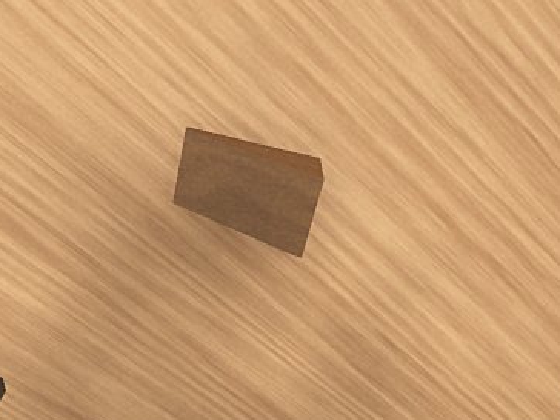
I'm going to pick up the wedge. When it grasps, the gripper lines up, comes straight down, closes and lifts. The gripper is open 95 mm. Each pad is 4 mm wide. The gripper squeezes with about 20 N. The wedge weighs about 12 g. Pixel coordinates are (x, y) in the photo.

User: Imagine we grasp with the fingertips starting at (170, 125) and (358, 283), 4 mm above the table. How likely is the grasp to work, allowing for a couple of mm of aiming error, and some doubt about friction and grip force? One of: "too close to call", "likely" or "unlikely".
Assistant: too close to call
